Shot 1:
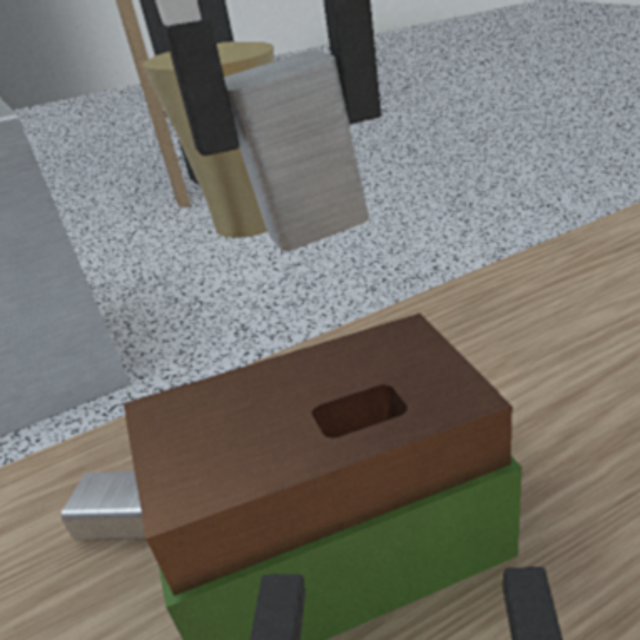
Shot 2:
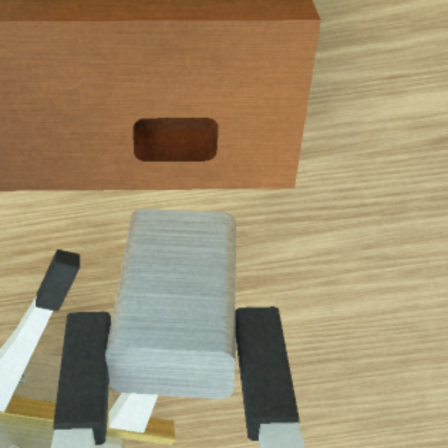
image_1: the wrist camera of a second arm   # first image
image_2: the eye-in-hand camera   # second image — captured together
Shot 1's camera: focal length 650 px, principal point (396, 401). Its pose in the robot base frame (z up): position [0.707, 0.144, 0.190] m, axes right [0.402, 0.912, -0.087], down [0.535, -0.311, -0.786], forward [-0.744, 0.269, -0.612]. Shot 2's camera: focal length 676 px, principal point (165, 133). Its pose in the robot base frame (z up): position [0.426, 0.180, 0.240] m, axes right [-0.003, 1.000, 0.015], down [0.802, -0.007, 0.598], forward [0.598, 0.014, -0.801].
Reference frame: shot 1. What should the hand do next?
Tilt the gripped object's back end 6 deg to the right, pivoting on its tip. Shift the gripped object 3.0 mm to the right and 11.8 mm toward the viewer. Then guide it straight in.
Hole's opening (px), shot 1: (359, 410)
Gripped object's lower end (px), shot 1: (319, 226)
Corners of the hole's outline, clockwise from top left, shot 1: (308, 408), (388, 381), (412, 412), (326, 441)
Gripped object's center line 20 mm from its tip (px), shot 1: (298, 151)
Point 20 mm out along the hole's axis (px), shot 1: (350, 355)
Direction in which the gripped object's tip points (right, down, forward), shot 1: [0.18, 0.75, 0.64]
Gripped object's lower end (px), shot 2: (183, 234)
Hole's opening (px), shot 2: (175, 140)
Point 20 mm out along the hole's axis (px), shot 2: (177, 180)
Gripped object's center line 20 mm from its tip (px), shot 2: (177, 298)
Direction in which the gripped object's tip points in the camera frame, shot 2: [0.09, -0.60, 0.80]
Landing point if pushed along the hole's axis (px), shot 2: (176, 109)
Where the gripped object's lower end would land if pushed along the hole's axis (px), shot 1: (346, 389)
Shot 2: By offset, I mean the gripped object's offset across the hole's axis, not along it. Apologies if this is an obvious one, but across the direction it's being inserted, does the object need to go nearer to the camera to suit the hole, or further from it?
further
